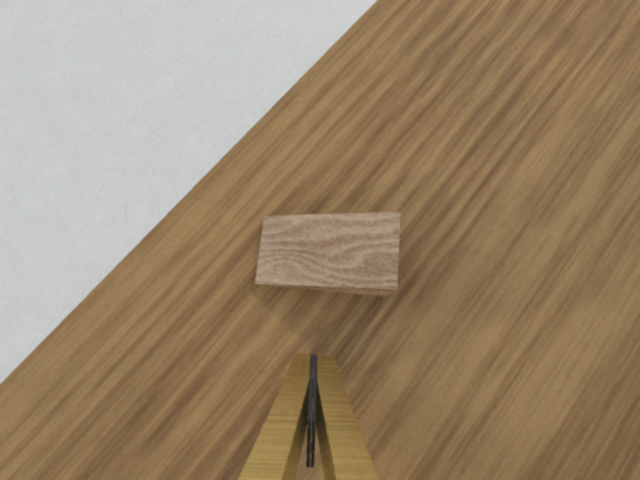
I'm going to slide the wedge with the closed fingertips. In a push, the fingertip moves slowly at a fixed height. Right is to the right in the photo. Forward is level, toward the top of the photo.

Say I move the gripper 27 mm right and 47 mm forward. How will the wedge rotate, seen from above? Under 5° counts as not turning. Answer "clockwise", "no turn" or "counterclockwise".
counterclockwise

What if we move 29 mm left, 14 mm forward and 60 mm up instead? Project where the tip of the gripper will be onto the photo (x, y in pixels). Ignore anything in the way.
(200, 335)
